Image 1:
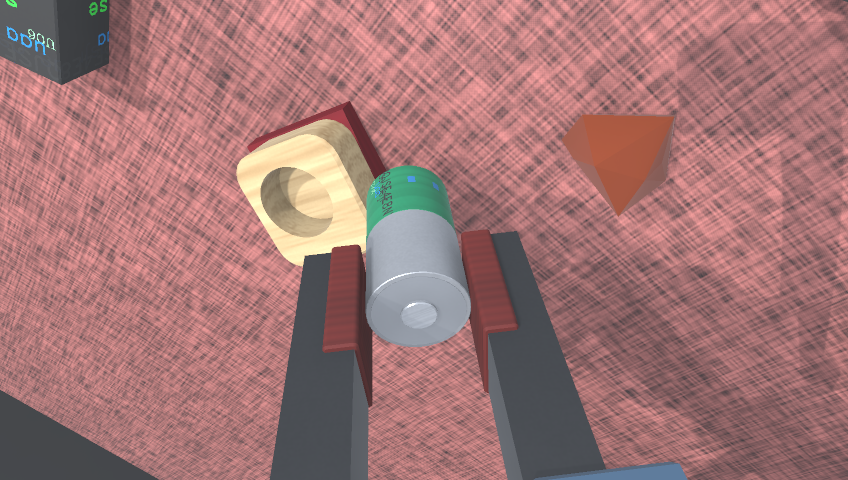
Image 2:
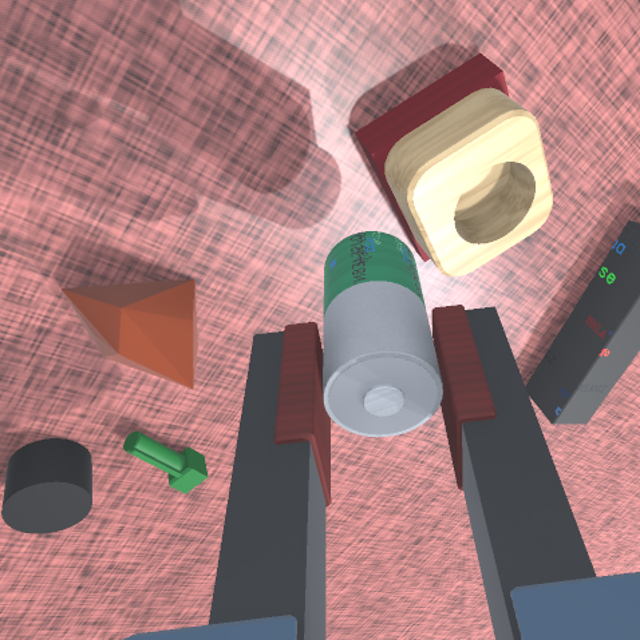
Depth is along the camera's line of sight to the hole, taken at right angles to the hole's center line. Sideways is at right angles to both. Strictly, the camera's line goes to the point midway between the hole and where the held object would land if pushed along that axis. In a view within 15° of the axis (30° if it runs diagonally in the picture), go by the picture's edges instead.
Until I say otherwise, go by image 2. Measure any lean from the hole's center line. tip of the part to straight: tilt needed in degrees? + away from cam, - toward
-16°
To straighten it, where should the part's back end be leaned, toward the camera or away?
It should be leaned away from the camera.
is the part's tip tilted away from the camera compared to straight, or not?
yes
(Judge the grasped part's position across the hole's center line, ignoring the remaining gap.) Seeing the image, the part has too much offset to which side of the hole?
The left
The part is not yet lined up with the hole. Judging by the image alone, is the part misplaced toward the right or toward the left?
Toward the left
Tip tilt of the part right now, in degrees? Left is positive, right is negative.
-12°
